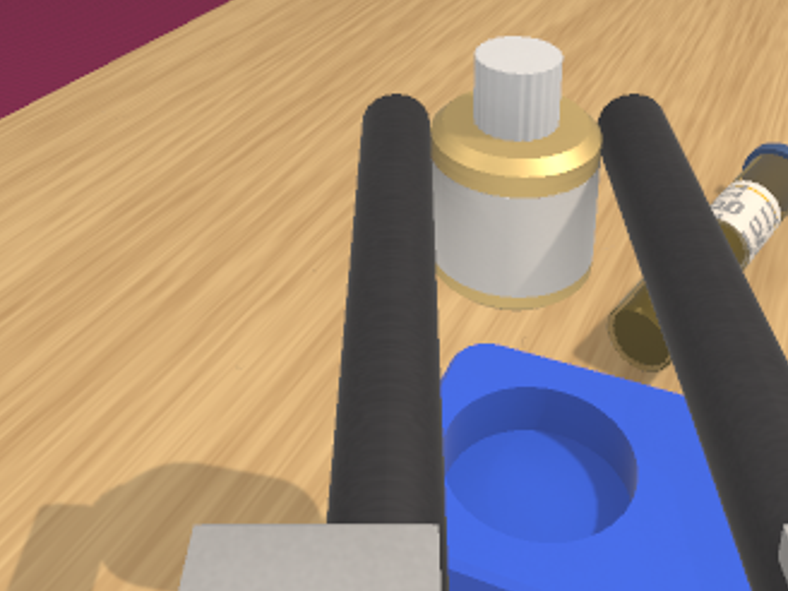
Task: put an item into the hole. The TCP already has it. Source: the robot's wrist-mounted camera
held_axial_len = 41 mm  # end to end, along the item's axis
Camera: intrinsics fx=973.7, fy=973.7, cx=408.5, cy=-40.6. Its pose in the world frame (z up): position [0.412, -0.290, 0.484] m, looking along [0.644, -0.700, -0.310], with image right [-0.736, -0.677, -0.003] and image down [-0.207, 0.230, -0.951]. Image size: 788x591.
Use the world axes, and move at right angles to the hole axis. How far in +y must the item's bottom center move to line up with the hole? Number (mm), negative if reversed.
-4

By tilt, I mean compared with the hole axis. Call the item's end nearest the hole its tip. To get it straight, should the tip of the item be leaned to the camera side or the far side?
Lean it 2° to the camera side.

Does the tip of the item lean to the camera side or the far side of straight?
It leans to the far side, by 2°.

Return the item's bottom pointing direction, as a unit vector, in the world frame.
[0.03, -0.03, -1.00]

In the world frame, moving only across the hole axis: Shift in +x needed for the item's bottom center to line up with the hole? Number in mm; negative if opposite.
-5

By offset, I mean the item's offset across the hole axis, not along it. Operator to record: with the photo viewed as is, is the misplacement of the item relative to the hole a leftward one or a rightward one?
Leftward

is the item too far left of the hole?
yes

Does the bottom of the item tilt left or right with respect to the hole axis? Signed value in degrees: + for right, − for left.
0

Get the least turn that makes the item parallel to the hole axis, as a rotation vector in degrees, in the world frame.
[2, 2, 0]

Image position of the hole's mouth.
[538, 457]

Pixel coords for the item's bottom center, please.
[509, 263]

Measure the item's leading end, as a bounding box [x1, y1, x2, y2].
[440, 222, 579, 310]

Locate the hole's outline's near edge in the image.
[536, 542]

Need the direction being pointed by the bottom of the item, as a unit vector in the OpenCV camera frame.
[0.00, 0.94, 0.35]

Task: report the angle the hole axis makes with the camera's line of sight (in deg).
45°

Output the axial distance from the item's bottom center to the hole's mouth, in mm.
43 mm

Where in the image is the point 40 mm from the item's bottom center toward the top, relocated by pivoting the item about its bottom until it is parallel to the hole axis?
[516, 55]

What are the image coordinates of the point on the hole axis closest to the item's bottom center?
[547, 264]
